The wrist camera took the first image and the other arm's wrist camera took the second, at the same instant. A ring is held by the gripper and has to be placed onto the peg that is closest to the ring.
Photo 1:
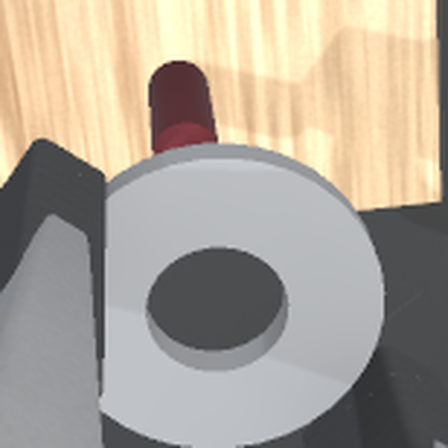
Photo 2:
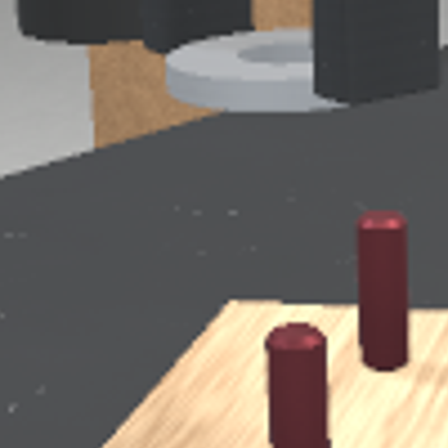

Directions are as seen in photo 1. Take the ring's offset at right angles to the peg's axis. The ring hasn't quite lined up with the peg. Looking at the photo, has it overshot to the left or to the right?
It has overshot to the right.

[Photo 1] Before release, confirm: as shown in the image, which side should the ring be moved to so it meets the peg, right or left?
Left
